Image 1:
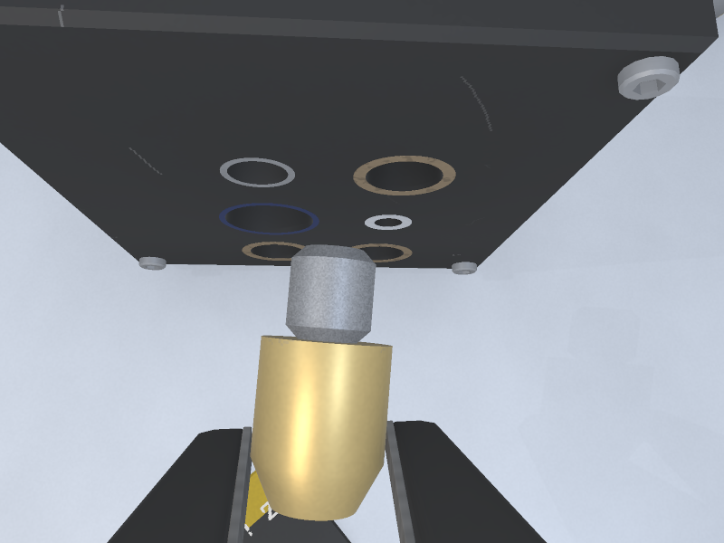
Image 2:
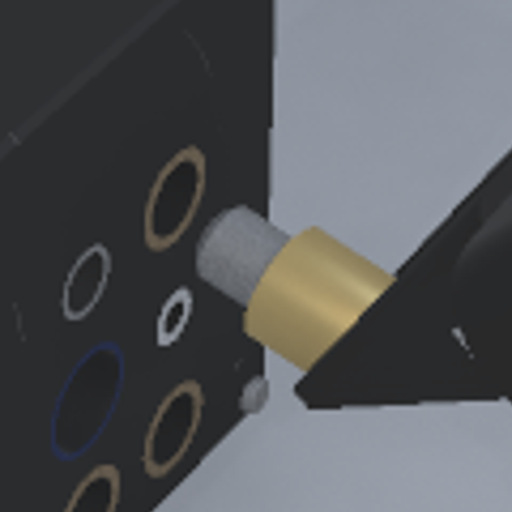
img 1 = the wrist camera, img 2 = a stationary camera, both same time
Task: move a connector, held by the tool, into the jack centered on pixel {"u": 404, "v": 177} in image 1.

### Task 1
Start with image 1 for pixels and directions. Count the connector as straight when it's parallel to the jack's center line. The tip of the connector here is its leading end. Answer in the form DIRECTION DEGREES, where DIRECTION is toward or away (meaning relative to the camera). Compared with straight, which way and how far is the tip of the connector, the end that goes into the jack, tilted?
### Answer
toward 9

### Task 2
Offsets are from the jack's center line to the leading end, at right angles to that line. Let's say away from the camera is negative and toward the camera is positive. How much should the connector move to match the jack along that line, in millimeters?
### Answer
-8.8 mm

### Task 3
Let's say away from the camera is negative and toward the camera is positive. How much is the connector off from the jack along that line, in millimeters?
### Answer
+8.8 mm

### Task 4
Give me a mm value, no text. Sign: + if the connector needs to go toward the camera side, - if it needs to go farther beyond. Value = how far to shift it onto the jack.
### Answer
-8.8

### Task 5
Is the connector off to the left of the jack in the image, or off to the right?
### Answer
It's off to the left.

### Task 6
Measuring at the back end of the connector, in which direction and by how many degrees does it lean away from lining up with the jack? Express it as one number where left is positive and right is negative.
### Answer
+5°

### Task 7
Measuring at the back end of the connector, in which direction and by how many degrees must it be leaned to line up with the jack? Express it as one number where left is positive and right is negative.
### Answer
-5°
